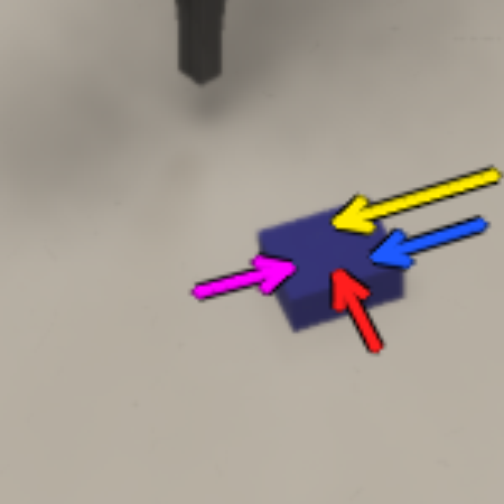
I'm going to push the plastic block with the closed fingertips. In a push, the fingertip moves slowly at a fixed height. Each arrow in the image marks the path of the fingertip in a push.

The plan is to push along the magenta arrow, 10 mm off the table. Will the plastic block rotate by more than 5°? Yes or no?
No
